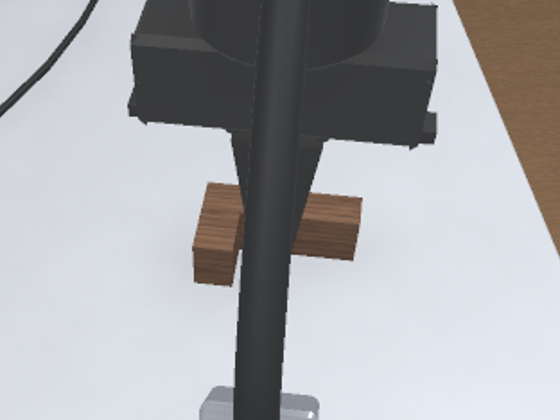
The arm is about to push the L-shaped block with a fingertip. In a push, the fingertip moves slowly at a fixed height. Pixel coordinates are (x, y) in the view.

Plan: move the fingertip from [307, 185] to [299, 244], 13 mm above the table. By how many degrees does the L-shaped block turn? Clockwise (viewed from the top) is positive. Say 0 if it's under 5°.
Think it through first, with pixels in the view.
In the view, it goes mostly down.
The center of mass is at [265, 228].
The push's line passes right of the center of mass.
Pushing down, right of the center of mass, turns it clockwise.
Answer: 31
